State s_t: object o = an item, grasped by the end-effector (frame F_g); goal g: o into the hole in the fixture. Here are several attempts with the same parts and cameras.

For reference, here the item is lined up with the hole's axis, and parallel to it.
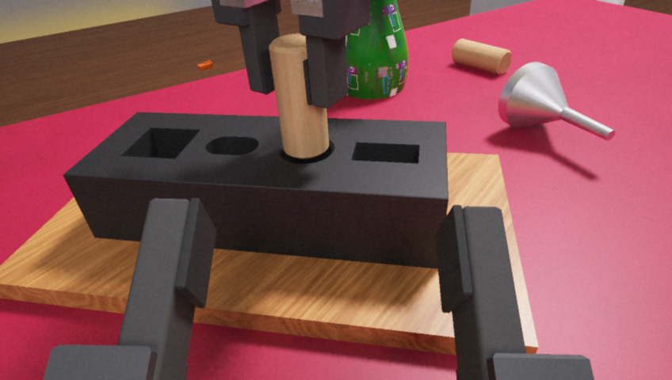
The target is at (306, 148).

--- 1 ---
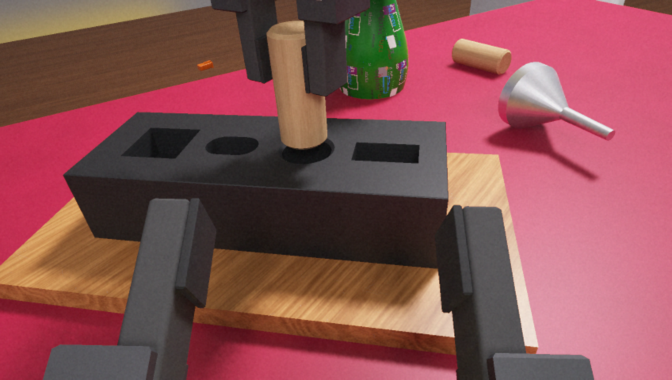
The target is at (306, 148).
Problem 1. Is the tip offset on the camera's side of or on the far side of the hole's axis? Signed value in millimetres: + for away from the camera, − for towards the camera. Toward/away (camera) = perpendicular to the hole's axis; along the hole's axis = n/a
-1
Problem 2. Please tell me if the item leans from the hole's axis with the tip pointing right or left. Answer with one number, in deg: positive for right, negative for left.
0
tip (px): (304, 139)
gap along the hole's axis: 7 mm

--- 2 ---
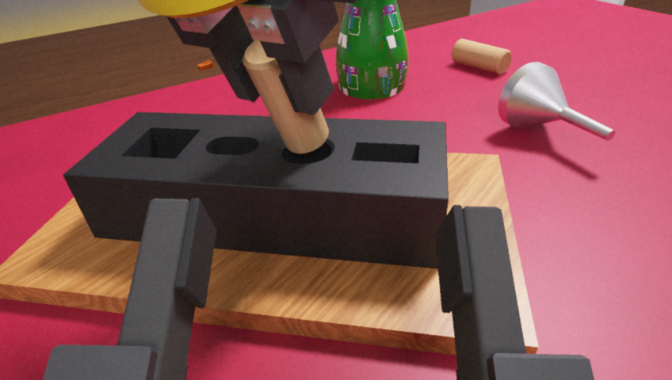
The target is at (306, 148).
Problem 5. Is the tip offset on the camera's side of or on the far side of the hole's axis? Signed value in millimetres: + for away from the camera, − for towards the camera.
2
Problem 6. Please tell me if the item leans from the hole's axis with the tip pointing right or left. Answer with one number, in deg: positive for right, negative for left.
13
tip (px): (307, 138)
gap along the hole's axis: 6 mm

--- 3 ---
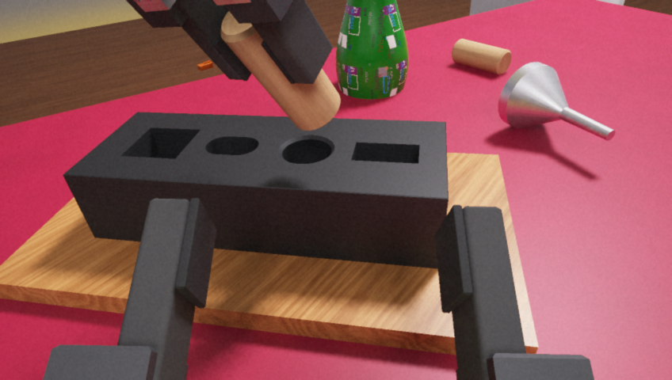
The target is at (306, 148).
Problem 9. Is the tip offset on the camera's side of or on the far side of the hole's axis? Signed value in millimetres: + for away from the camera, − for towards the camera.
-21
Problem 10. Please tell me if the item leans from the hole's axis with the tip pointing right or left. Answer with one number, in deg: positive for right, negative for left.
25
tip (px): (318, 111)
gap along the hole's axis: 34 mm

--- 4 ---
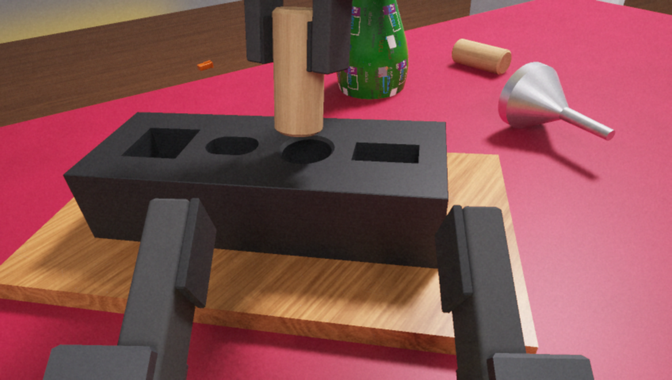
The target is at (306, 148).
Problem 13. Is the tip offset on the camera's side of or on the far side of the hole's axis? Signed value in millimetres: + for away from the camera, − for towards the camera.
-5
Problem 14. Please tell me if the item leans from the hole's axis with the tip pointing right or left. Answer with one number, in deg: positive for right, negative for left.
-7
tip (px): (298, 130)
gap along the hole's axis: 16 mm

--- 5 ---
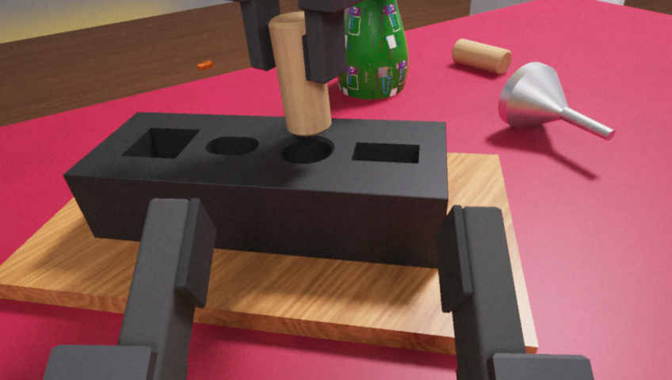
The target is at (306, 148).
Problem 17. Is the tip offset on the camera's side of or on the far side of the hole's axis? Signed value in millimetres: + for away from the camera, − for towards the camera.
11
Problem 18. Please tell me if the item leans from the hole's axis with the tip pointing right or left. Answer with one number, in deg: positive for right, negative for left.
2
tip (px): (309, 127)
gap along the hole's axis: 9 mm

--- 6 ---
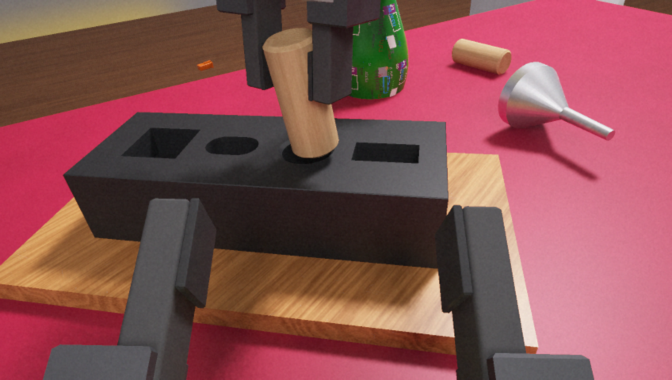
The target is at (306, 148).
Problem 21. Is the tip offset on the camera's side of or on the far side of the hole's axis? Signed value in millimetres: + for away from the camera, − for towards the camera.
-9
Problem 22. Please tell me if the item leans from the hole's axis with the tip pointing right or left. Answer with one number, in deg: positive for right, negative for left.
7
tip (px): (315, 146)
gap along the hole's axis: 6 mm

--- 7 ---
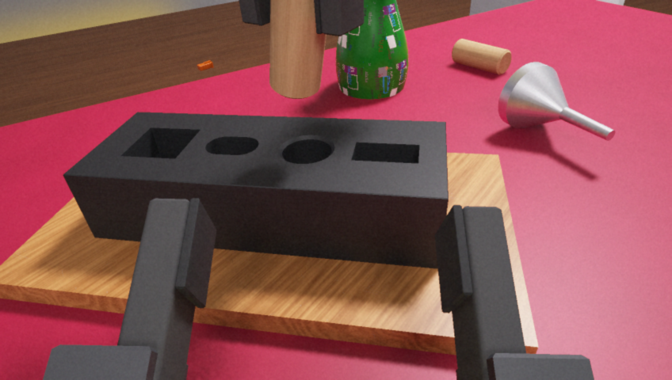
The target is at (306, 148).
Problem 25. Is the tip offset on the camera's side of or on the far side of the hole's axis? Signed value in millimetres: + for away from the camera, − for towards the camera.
-3
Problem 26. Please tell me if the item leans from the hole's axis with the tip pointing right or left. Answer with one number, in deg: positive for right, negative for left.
-9
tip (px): (294, 85)
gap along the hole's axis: 42 mm
